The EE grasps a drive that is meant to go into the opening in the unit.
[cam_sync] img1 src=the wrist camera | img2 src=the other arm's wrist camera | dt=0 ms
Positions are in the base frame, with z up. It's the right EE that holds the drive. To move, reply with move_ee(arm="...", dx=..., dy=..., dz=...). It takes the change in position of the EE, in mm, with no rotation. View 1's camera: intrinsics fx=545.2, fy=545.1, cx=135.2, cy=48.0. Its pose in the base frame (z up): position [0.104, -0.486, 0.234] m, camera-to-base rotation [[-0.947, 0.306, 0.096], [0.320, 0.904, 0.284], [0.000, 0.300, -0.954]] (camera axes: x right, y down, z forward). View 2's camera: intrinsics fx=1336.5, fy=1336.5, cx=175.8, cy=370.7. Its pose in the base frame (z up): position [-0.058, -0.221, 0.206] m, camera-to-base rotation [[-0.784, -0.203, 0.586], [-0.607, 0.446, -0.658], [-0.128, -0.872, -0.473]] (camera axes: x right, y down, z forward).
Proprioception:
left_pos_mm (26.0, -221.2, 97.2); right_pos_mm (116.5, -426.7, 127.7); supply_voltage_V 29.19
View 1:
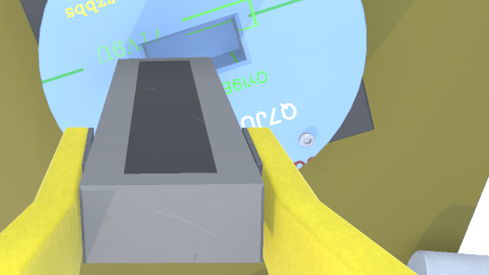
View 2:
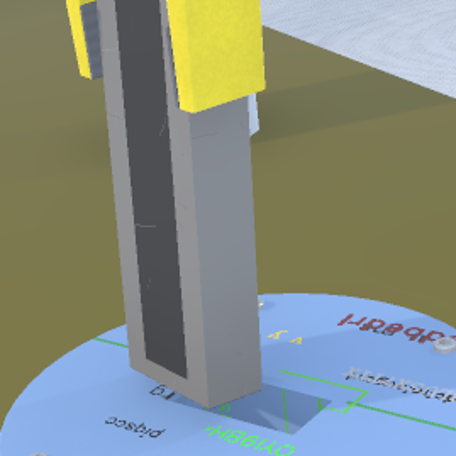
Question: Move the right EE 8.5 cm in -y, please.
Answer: move_ee(arm="right", dx=0.0, dy=-85.0, dz=0.0)
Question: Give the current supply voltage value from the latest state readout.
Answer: 29.19 V
